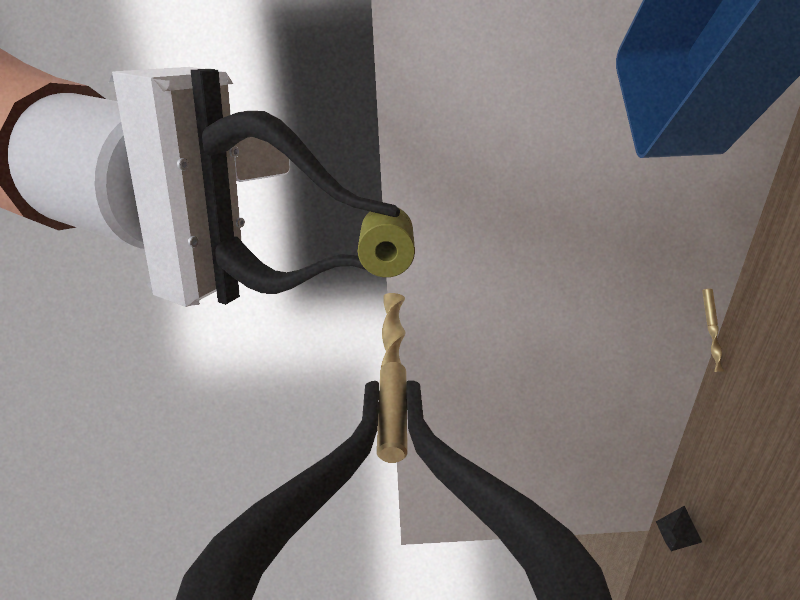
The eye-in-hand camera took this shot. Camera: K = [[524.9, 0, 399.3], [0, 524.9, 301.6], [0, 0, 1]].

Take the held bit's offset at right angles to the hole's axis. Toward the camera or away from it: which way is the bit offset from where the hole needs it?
Away
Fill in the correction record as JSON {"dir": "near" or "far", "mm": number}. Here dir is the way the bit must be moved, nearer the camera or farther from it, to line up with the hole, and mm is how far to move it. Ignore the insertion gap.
{"dir": "near", "mm": 8}
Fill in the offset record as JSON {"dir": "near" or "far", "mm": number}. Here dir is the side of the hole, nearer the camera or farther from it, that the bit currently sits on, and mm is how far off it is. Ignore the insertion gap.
{"dir": "far", "mm": 8}
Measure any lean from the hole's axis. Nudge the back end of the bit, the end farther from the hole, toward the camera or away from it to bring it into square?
Toward the camera
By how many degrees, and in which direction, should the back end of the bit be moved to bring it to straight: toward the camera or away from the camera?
9°, toward the camera
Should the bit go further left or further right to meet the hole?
left
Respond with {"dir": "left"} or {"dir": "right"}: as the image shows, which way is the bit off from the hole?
{"dir": "right"}
